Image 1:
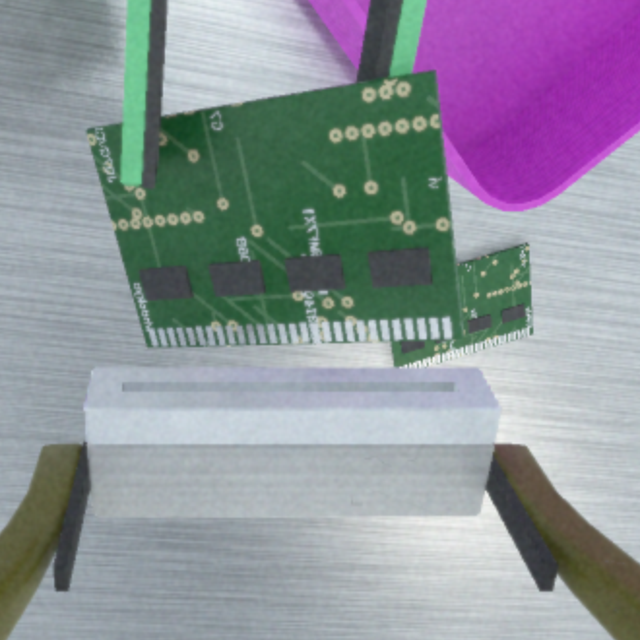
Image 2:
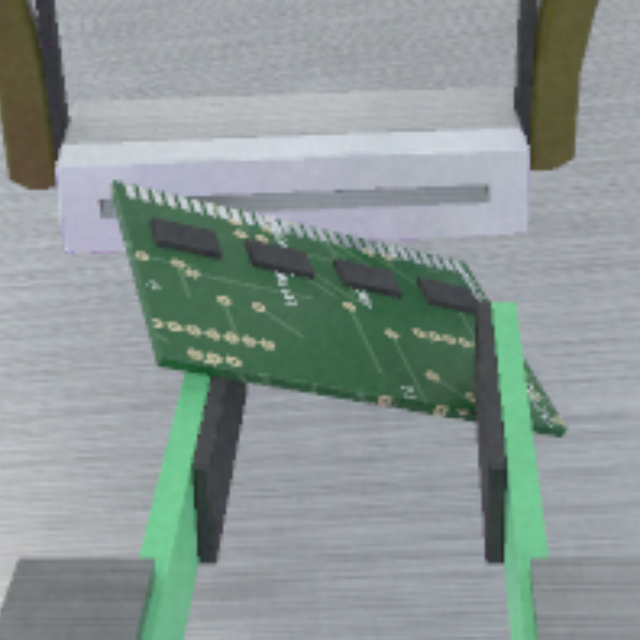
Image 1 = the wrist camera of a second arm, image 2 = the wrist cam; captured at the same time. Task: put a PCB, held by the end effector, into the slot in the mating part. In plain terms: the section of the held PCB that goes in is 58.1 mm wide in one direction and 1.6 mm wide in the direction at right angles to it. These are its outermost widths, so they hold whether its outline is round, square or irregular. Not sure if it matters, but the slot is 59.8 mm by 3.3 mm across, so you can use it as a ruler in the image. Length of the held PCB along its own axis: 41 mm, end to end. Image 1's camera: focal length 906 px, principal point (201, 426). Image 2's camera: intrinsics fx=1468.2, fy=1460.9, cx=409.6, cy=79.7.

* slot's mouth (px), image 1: (289, 387)
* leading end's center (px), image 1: (292, 342)
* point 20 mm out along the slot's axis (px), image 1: (295, 282)
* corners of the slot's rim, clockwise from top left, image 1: (122, 382), (455, 382), (459, 391), (121, 391)
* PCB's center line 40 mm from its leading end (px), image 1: (244, 106)
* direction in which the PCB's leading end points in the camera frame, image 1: [0.23, 0.86, 0.45]
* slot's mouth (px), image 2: (296, 201)
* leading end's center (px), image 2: (297, 227)
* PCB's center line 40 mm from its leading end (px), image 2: (376, 397)
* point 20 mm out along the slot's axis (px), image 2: (298, 269)
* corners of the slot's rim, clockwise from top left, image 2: (98, 199), (490, 184), (489, 203), (100, 218)
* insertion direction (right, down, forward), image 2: [-0.08, -0.41, 0.91]
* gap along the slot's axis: 9.0 mm
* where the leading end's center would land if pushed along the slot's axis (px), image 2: (296, 198)
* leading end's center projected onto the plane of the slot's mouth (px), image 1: (289, 388)
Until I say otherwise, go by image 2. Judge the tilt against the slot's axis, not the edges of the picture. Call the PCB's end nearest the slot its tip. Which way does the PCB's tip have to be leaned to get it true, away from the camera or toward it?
Away
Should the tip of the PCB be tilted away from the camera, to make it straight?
Yes
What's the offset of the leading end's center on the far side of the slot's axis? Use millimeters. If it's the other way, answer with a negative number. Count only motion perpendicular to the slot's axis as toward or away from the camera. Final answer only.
-0.5
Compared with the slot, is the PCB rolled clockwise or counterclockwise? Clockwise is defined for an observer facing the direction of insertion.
clockwise
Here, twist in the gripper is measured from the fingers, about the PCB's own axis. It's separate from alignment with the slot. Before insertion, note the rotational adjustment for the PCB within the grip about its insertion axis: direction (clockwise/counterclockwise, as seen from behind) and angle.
Counterclockwise, 26°
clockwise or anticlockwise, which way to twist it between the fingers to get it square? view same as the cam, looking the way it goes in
anticlockwise
